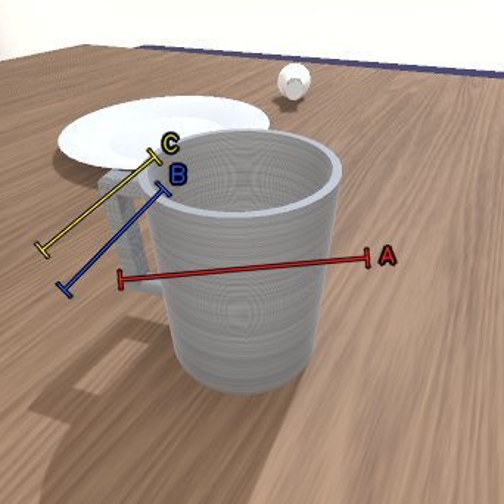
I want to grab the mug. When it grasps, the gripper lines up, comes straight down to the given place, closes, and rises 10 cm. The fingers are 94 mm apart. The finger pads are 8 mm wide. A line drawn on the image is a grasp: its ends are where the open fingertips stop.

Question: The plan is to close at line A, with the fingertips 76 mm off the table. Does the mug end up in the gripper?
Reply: No
